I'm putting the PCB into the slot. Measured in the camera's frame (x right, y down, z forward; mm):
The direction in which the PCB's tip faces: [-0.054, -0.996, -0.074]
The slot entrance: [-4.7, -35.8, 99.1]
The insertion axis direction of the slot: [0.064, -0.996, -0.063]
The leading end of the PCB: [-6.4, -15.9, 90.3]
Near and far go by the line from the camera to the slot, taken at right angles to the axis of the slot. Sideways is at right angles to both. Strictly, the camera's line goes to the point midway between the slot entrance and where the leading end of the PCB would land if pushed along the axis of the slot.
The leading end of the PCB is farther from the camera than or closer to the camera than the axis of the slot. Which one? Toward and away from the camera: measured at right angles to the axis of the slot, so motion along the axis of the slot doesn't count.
closer
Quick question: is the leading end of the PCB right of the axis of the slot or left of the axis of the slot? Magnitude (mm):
1.2 mm left
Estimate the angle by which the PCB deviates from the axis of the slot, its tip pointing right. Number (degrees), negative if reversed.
-7
